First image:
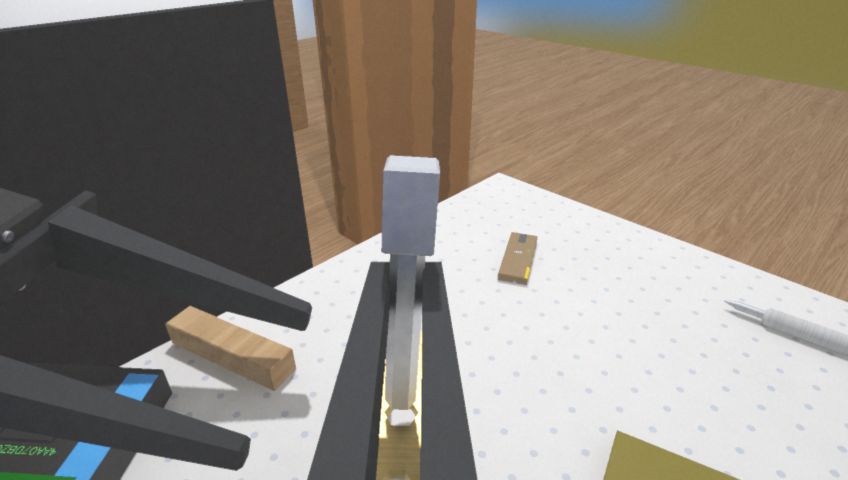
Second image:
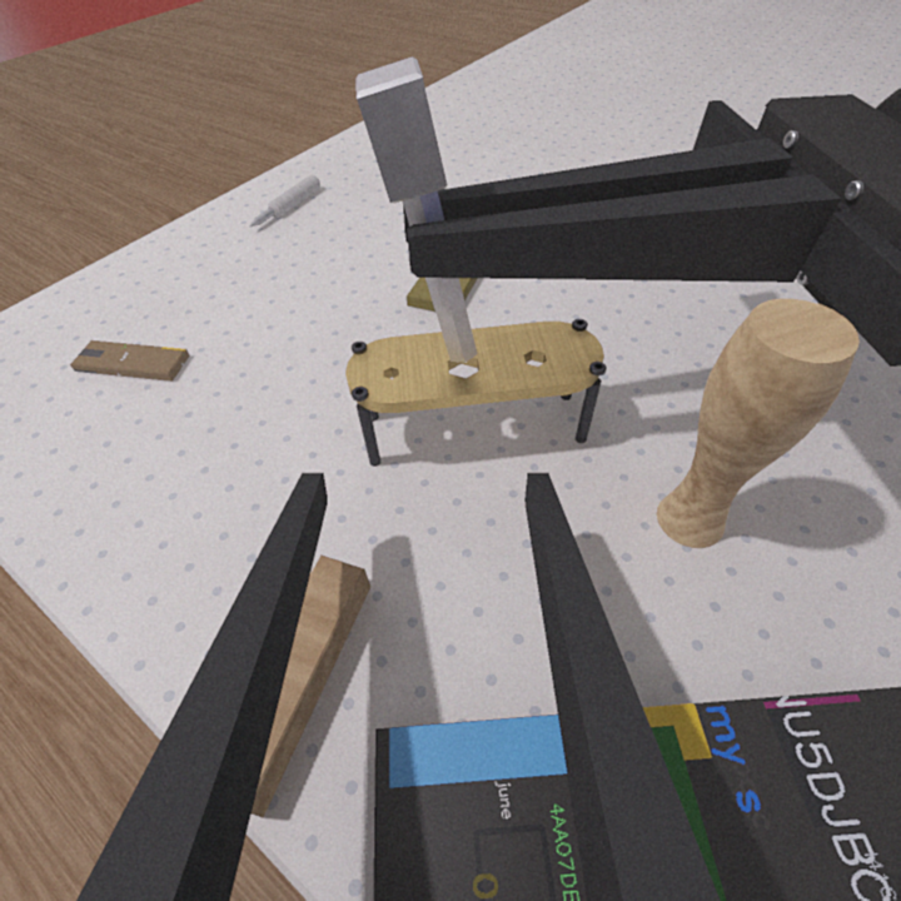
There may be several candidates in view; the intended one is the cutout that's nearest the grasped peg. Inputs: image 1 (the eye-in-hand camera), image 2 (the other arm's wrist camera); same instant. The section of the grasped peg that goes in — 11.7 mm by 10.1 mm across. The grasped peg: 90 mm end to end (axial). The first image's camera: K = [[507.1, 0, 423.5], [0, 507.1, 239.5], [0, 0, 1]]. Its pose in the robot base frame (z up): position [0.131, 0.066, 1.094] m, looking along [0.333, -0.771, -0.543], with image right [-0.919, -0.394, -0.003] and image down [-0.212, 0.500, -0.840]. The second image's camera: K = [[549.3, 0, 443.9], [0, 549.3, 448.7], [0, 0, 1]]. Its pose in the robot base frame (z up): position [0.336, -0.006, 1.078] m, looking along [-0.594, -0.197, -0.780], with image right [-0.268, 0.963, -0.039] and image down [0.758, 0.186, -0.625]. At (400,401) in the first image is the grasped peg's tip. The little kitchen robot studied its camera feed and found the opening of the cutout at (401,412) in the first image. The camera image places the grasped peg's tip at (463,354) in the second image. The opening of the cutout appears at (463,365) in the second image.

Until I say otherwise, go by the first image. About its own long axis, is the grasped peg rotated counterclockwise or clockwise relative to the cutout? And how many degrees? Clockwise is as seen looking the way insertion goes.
1° counterclockwise

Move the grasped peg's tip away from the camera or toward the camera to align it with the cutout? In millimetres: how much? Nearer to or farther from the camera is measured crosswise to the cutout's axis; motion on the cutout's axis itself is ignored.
0 mm

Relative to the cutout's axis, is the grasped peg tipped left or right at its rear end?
Right

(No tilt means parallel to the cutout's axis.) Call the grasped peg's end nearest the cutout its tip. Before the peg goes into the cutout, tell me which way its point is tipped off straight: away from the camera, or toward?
Toward

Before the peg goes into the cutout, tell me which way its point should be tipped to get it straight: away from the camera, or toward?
Away

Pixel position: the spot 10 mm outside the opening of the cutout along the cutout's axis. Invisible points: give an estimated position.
(400,394)

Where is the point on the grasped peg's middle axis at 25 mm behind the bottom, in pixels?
(403,344)

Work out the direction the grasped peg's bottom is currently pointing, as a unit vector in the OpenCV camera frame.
[-0.06, 0.93, 0.37]

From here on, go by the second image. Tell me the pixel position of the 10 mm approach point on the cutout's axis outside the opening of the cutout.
(463,344)

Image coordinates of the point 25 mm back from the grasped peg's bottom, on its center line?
(447,296)

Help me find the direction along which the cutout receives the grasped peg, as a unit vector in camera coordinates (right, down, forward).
[0.04, 0.62, 0.78]

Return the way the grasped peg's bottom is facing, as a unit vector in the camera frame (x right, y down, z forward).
[0.23, 0.64, 0.74]

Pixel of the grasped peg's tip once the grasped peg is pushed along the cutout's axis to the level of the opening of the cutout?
(463,366)

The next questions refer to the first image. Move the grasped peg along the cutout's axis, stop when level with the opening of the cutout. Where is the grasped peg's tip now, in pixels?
(400,412)

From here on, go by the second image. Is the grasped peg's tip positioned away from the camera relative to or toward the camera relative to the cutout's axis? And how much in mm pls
0 mm
